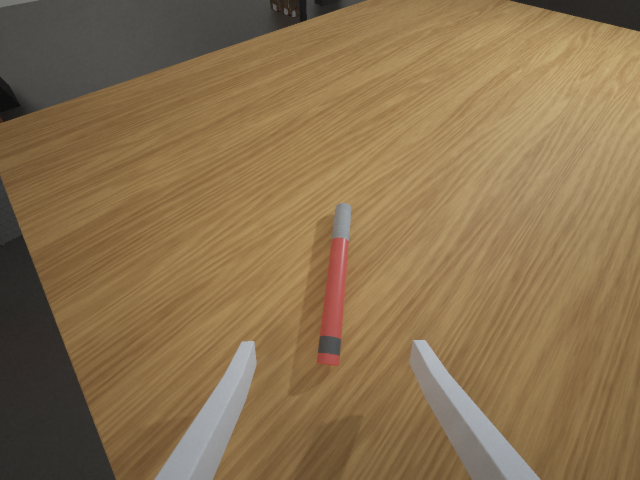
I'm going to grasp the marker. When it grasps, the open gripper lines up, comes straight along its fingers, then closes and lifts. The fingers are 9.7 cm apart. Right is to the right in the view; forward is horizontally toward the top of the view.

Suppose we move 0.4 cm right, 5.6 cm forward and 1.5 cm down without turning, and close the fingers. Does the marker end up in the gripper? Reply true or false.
true

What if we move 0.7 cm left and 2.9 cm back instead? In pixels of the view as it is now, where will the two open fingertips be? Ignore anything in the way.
(234, 410) and (408, 409)

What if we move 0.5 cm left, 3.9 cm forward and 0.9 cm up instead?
(253, 287) and (396, 287)

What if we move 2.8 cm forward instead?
(261, 307) and (402, 306)
